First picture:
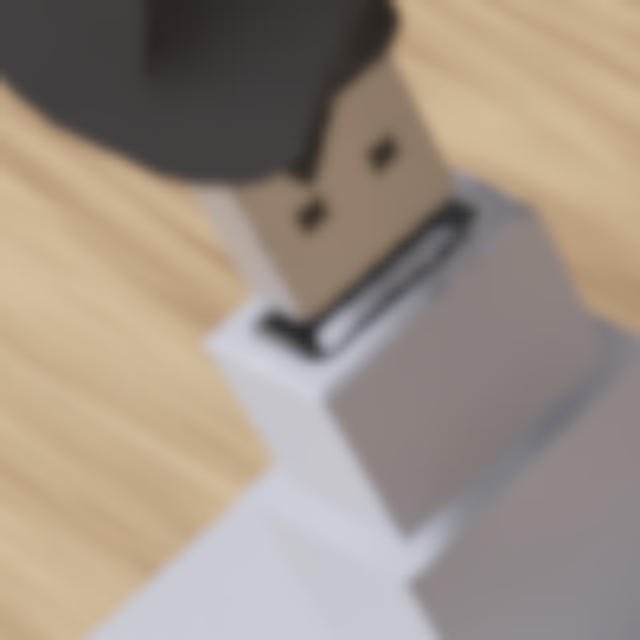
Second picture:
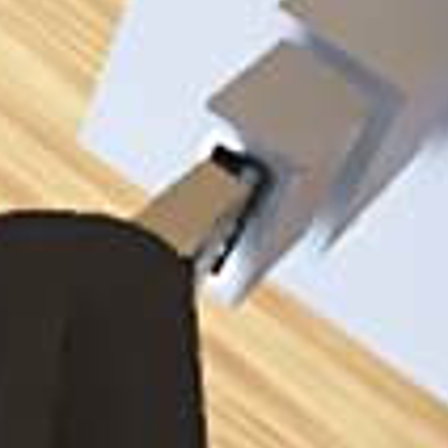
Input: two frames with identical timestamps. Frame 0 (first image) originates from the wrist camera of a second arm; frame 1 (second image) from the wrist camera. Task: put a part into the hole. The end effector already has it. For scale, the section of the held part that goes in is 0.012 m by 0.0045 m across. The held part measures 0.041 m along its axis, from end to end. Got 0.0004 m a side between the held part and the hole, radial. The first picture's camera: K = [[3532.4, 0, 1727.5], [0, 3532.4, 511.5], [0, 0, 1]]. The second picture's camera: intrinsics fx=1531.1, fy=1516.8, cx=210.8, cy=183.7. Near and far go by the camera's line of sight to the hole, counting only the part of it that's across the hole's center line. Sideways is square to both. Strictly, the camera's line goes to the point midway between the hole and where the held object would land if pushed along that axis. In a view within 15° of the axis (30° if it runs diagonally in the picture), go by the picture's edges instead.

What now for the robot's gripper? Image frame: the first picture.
It's lined up and straight, so slide it straight in.

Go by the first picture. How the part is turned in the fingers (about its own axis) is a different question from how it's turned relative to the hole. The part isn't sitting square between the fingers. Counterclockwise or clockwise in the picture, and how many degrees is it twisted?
Clockwise, 19°
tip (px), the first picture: [358, 241]
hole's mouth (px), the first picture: [371, 268]
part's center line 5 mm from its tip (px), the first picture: [324, 178]
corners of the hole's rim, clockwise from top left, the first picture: [255, 326], [420, 180], [485, 212], [320, 360]
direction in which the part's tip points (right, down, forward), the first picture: [0.07, 0.63, 0.77]
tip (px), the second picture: [203, 223]
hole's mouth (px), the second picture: [217, 211]
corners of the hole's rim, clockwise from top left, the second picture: [216, 136], [271, 174], [218, 281], [167, 245]
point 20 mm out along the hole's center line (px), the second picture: [71, 344]
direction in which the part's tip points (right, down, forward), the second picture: [0.52, -0.46, 0.73]
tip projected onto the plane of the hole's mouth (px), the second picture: [217, 210]
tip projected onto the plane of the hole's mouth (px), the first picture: [372, 267]
